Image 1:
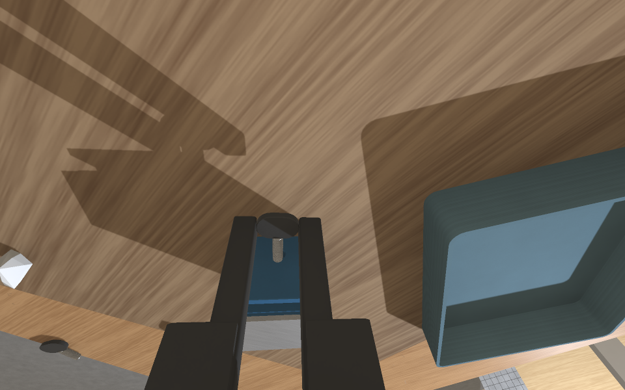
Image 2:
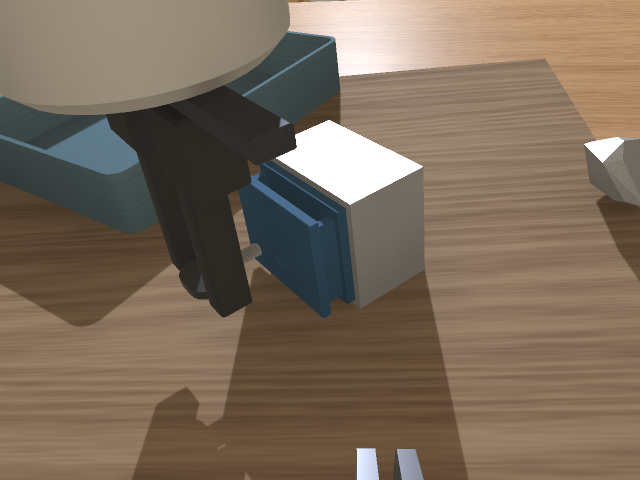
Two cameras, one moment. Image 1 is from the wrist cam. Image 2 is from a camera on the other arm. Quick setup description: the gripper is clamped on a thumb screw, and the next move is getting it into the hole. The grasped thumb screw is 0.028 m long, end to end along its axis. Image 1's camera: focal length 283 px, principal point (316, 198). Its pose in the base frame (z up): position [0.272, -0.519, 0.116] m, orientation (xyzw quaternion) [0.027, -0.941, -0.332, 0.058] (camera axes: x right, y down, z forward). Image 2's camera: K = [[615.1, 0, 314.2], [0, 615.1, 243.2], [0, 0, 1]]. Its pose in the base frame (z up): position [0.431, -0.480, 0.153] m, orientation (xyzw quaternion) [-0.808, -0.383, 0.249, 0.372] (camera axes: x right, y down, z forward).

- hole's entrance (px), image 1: (279, 253)
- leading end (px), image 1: (277, 258)
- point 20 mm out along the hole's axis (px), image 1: (279, 227)
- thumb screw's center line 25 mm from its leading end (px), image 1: (277, 220)
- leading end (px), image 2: (258, 248)
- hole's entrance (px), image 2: (280, 259)
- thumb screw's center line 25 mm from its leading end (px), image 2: (194, 282)
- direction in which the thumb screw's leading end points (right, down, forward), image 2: [0.80, -0.45, 0.40]
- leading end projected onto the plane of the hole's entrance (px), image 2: (277, 238)
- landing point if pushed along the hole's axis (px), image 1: (277, 269)
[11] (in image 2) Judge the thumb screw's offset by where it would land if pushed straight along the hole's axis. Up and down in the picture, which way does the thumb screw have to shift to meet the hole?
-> Down
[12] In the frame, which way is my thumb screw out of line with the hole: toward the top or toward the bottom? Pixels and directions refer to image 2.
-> top
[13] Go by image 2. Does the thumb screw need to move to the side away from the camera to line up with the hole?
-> Yes
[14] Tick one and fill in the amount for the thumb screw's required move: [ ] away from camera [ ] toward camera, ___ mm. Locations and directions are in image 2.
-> Away from camera, 7.0 mm
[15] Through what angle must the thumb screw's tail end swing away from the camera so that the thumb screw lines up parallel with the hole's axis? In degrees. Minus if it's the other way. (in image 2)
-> -0.7
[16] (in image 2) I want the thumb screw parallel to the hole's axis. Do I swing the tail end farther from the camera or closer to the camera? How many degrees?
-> closer, 0.7°
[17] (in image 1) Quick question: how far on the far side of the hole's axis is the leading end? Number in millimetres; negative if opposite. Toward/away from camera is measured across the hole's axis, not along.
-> -10.0
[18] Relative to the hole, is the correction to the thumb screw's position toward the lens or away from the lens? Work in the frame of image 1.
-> Away from the lens
